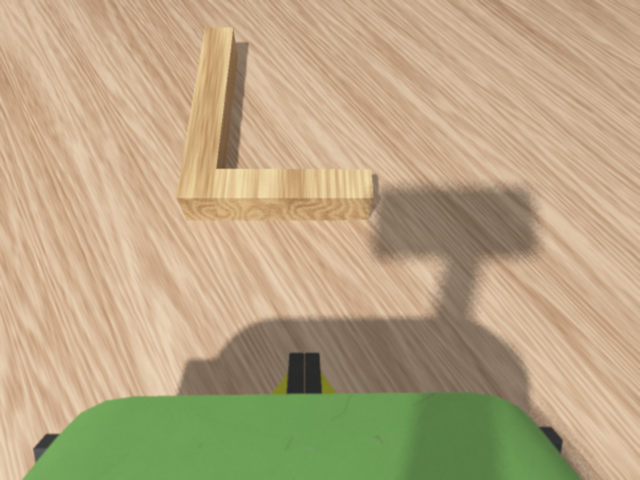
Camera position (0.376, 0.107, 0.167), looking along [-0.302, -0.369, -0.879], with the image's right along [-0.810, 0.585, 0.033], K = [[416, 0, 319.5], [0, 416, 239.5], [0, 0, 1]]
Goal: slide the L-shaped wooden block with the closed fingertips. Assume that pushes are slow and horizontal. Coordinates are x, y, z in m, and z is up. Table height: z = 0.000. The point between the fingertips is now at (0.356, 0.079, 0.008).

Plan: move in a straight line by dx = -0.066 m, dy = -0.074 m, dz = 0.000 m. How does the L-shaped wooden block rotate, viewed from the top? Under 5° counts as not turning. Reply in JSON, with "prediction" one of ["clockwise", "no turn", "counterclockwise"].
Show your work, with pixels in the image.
The push goes from (304, 361) to (328, 155).
In the image, it goes mostly up.
The center of mass is at (241, 143).
The push's line passes right of the center of mass.
Pushing up, right of the center of mass, turns it counterclockwise.
Answer: {"prediction": "counterclockwise"}
